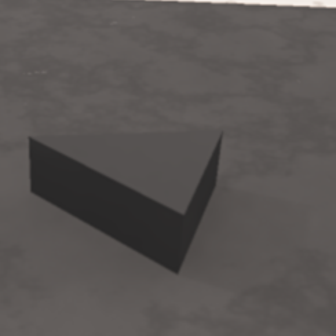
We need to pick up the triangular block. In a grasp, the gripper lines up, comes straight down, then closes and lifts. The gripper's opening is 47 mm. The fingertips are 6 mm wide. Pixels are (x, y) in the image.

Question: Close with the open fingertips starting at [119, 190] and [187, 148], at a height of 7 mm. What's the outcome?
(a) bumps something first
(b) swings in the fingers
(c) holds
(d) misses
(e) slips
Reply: a
